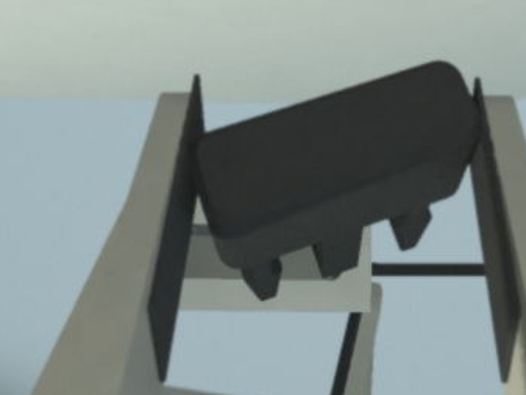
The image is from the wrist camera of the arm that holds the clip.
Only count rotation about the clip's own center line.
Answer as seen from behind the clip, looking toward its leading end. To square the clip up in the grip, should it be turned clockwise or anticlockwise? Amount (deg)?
clockwise, 20 deg

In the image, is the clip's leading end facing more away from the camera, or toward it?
away

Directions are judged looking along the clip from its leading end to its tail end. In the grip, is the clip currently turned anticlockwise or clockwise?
clockwise

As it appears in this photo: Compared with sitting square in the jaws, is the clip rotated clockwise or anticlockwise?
anticlockwise

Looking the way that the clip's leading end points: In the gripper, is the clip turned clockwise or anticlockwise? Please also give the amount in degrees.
anticlockwise, 20 deg
